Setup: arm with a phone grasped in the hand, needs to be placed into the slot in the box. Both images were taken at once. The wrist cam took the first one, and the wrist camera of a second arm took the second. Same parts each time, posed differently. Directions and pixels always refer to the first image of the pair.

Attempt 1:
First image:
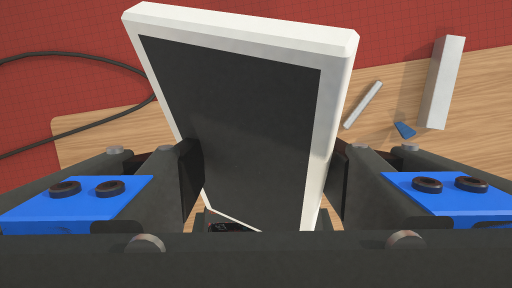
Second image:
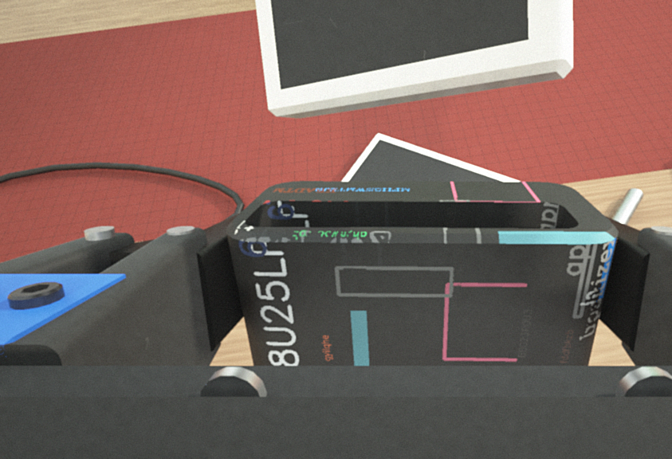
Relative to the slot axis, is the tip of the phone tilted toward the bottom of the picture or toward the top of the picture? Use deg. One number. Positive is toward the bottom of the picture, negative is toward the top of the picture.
14.7

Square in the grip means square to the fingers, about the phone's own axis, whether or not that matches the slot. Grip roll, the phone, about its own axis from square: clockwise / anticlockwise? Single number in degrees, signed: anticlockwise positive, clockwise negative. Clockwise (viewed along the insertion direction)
-27.2

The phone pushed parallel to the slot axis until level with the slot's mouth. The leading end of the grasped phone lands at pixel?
(256, 228)

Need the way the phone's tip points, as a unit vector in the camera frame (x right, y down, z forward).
[0.07, 0.66, 0.75]

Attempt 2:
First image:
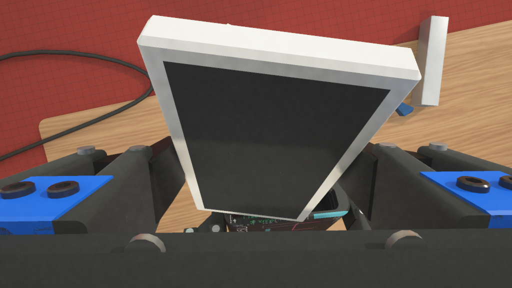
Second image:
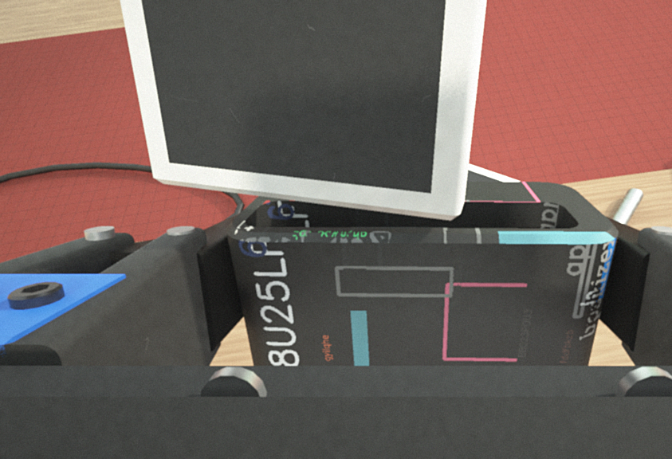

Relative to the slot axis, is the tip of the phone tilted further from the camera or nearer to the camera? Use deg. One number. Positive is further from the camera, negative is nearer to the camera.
-2.8

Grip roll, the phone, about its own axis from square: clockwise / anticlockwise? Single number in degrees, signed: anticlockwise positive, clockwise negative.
-6.2

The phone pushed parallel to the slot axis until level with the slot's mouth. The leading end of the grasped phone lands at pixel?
(250, 210)

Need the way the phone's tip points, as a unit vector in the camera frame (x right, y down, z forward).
[-0.08, 0.53, 0.84]

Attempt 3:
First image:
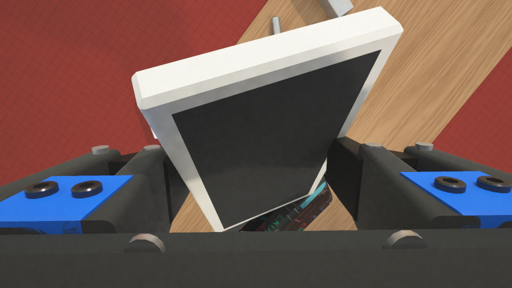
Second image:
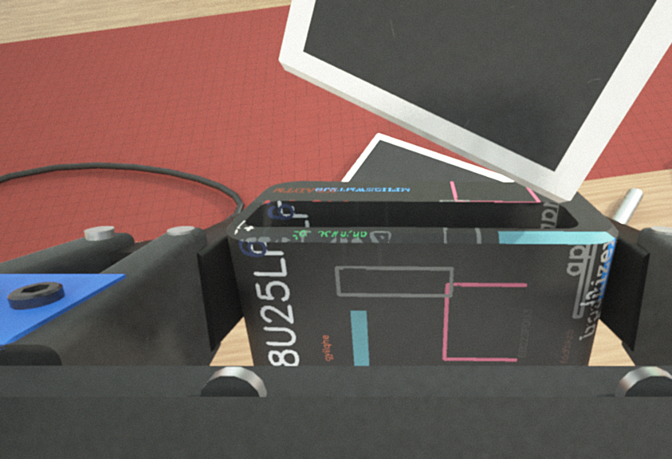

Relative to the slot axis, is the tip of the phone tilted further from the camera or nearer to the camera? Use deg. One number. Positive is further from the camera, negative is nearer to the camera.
14.8

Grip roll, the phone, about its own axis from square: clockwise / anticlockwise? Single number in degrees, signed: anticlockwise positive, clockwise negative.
21.8

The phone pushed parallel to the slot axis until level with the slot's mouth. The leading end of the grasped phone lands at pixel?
(271, 208)

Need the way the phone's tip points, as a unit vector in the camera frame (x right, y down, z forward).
[0.00, 0.51, 0.86]

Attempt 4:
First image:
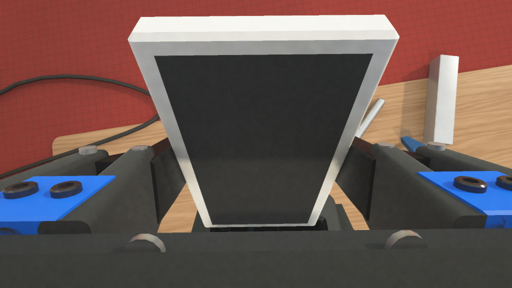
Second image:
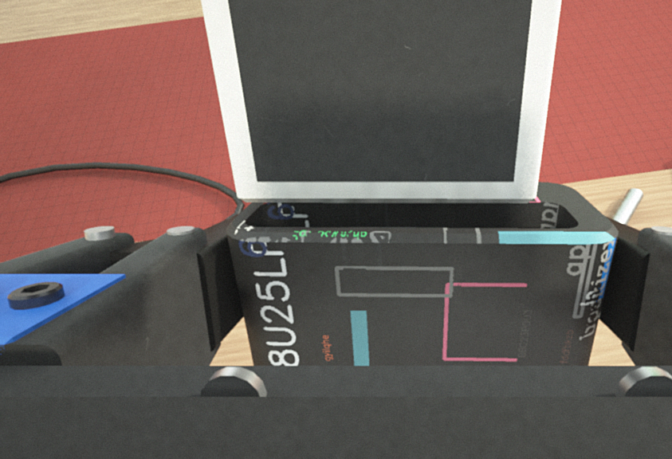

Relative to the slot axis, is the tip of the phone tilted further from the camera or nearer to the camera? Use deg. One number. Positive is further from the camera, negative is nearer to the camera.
-0.1

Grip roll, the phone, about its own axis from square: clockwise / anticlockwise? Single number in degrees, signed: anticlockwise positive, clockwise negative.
0.0

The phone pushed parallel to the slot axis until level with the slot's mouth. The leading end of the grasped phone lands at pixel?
(259, 220)

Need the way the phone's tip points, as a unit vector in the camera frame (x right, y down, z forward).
[0.00, 0.63, 0.77]

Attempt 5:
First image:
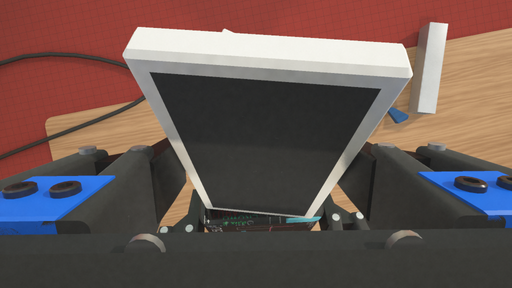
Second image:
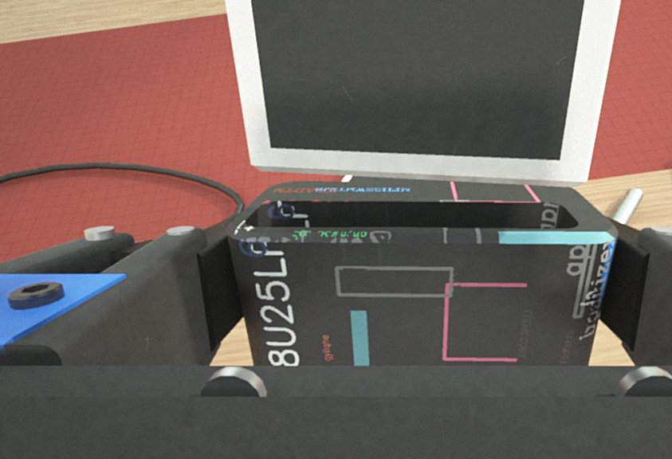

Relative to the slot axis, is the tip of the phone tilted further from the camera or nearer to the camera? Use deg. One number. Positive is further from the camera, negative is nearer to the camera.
-0.2

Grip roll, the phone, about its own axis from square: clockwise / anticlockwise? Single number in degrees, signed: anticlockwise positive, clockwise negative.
-6.3

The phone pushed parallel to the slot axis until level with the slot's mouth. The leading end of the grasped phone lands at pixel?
(259, 210)

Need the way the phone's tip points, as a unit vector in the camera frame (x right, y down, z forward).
[0.00, 0.51, 0.86]
